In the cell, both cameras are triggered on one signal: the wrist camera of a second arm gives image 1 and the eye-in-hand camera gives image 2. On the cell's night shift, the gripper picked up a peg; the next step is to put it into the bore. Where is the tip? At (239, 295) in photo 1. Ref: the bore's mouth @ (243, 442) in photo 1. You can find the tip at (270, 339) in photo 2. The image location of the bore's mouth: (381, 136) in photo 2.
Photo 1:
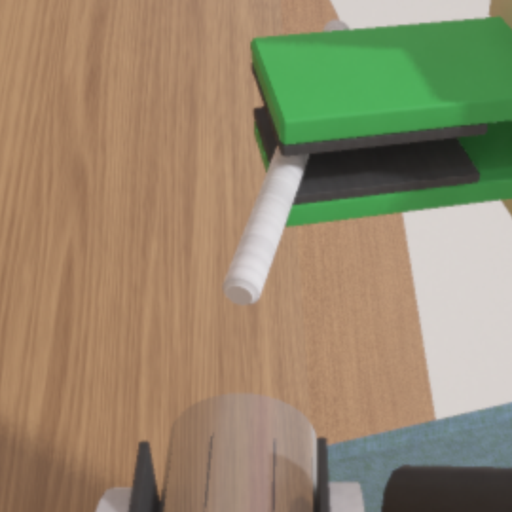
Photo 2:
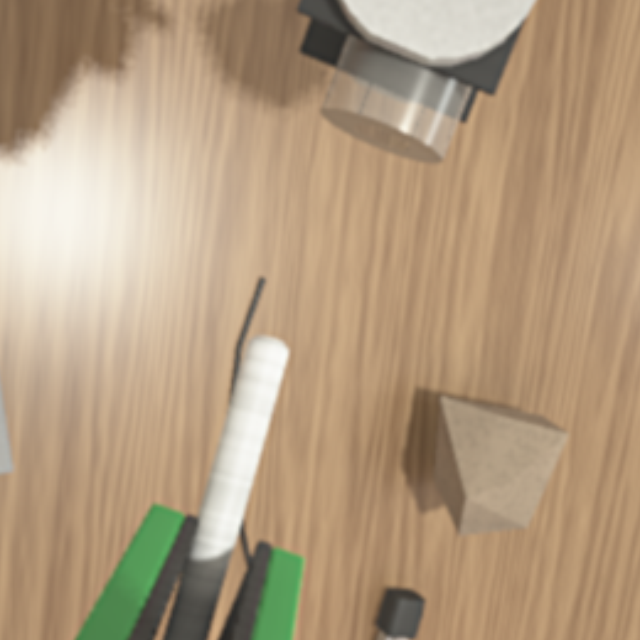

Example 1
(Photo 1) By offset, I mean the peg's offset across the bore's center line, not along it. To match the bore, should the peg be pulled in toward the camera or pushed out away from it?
Pulled in
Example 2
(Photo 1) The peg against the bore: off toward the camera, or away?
away
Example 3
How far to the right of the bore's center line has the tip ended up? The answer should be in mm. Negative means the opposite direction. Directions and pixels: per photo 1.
-1.3
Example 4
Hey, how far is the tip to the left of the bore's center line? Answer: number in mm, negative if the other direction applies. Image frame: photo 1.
+1.3
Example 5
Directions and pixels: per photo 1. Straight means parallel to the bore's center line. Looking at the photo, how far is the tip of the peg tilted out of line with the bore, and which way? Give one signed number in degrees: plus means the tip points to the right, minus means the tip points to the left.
-12°
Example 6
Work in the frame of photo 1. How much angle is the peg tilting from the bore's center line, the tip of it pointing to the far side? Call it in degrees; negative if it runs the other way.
+7
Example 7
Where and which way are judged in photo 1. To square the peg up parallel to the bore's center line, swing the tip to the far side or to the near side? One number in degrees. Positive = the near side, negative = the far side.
+7
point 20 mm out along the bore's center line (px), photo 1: (251, 295)
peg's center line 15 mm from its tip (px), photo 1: (271, 209)
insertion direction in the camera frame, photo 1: [0.02, 0.64, -0.77]
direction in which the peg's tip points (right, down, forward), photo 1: [-0.20, 0.70, -0.69]
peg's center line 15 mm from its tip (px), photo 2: (230, 479)
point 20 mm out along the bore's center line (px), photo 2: (310, 320)
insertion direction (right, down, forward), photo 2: [0.37, -0.93, -0.07]
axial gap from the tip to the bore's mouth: 23.5 mm
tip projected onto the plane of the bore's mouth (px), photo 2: (351, 127)
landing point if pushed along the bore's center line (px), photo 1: (226, 464)
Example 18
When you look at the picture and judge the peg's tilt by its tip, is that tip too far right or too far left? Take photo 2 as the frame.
The tip is too far left.
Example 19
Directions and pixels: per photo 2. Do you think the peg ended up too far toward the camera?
No
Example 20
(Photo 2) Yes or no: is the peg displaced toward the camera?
No
